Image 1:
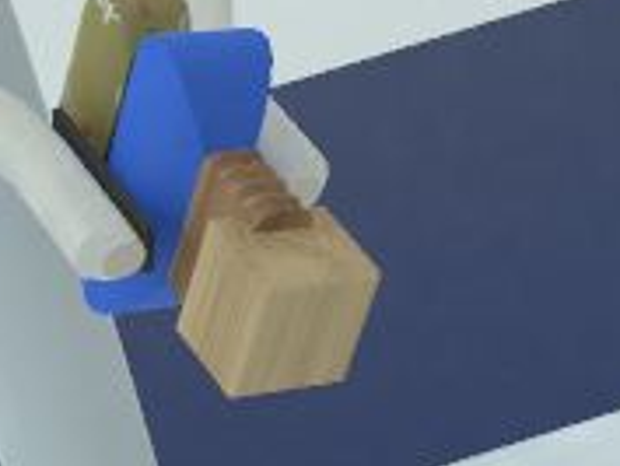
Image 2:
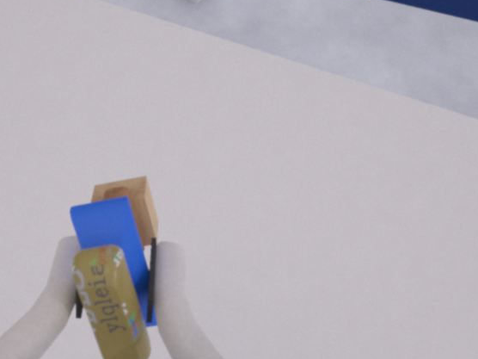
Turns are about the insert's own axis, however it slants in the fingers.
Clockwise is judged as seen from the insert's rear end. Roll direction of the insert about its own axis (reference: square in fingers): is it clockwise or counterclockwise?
Counterclockwise
